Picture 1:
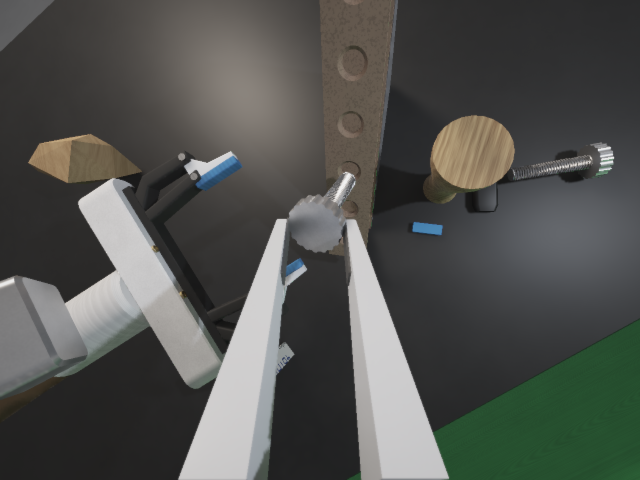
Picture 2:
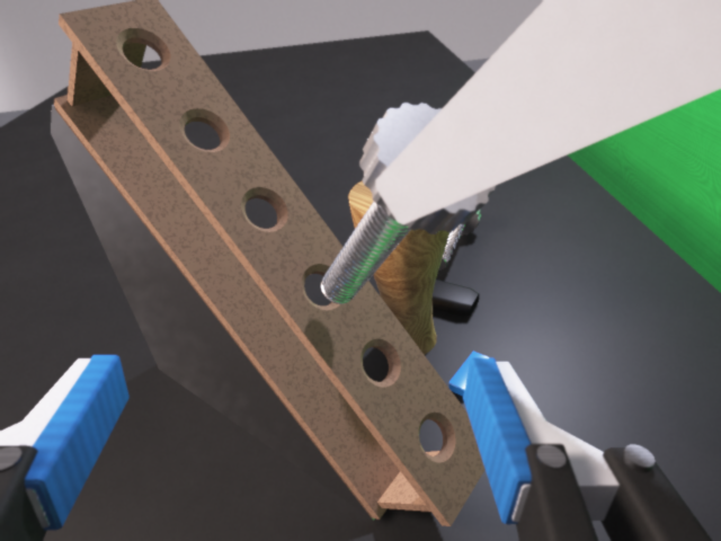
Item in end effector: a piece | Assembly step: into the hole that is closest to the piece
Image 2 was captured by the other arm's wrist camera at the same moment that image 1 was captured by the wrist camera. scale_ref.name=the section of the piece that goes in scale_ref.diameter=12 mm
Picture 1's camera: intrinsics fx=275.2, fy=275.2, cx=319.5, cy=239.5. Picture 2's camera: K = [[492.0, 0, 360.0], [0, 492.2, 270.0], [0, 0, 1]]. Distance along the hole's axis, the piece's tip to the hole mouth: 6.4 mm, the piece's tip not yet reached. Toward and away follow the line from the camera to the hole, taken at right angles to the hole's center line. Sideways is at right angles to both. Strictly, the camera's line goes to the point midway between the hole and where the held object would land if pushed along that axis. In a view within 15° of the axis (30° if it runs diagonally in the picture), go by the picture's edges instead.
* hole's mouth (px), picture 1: x=349, y=171
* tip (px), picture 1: x=347, y=180
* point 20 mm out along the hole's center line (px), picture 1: x=344, y=187
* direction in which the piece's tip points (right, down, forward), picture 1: [0.32, -0.52, 0.79]
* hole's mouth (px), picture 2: x=323, y=286
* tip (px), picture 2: x=337, y=288
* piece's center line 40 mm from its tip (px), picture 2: x=385, y=224
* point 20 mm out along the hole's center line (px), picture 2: x=354, y=266
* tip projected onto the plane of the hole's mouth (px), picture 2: x=328, y=294
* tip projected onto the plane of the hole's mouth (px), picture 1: x=348, y=175
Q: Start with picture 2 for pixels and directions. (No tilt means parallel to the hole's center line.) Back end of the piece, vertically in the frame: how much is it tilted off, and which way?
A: 11°, up
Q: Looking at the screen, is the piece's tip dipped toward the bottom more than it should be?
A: Yes
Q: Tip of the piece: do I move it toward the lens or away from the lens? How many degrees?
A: Toward the lens, 6°
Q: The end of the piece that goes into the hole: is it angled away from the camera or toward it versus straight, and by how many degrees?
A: Away from the camera, 6°
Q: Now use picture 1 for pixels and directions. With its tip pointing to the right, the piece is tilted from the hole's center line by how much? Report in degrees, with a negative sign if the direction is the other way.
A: +7
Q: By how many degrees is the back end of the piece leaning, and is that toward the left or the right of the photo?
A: 7°, toward the left.
